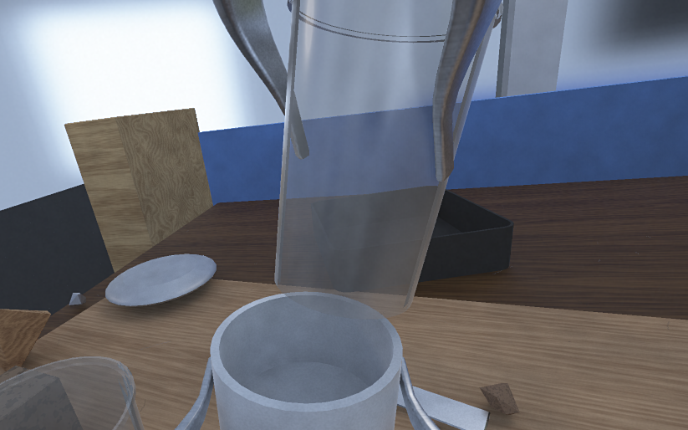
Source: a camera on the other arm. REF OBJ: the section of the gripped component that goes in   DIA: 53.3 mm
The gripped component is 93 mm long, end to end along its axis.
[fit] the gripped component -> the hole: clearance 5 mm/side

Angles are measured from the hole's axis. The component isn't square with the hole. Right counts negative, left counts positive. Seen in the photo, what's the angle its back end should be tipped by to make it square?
7°
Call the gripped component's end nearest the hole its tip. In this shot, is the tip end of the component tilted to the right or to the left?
It's tilted to the left.
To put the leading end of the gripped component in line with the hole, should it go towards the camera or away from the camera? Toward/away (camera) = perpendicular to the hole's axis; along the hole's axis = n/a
towards
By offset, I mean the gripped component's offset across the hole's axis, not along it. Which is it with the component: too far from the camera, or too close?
Too far from the camera, 15.5 mm.
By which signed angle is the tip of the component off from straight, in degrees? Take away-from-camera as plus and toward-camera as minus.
-4°
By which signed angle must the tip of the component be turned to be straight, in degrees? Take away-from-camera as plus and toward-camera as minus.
+4°
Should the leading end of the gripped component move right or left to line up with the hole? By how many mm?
13.6 mm left
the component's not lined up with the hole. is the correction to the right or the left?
to the left
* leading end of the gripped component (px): [342, 284]
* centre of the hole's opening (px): [305, 337]
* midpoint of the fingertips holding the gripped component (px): [362, 165]
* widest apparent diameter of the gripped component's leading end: 139 px
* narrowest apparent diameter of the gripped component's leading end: 55 px
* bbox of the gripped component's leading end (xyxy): [274, 259, 411, 319]
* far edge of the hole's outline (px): [309, 295]
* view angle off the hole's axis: 54°
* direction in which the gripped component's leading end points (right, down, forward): [-0.12, 0.94, 0.33]
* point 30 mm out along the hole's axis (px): [304, 264]
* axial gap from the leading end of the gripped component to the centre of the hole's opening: 14.4 mm
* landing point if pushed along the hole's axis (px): [341, 315]
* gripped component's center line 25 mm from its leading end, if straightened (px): [344, 223]
